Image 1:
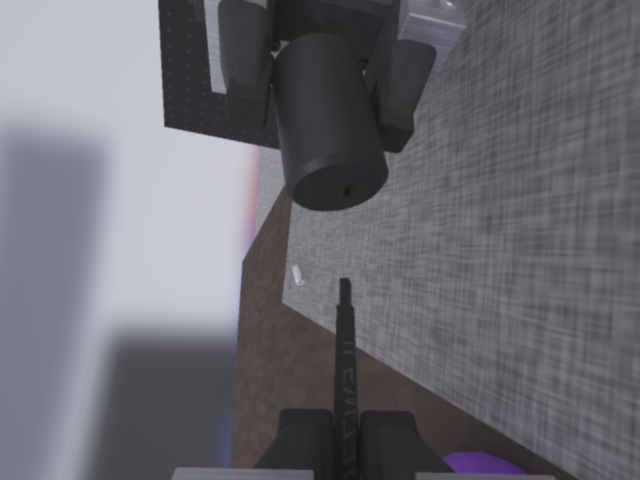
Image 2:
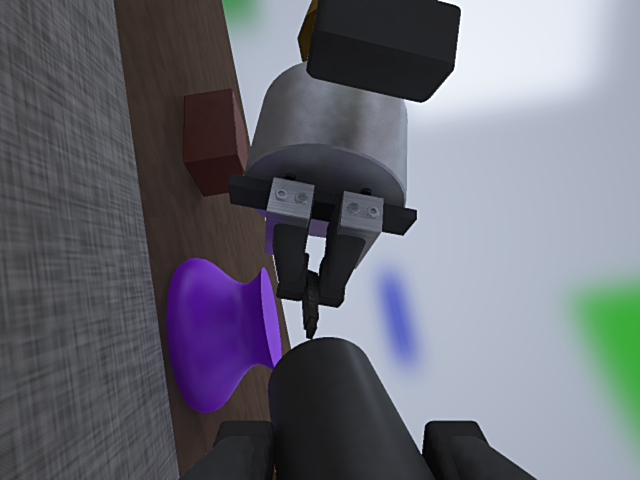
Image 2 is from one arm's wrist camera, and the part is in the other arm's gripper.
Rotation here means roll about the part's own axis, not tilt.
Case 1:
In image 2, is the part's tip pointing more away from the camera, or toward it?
toward
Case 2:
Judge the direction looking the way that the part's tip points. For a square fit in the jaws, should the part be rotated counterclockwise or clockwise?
clockwise
